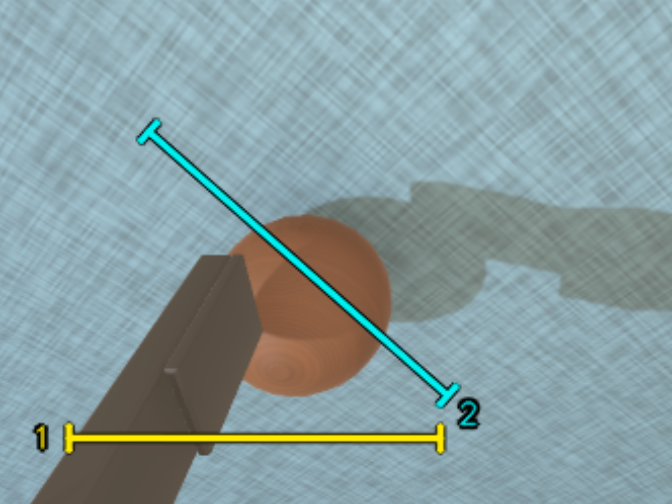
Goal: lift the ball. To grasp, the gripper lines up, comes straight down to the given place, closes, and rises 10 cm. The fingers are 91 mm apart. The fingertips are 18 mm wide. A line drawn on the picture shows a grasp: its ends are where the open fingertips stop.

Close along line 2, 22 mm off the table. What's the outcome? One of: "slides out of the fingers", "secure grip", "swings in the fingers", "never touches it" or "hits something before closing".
secure grip
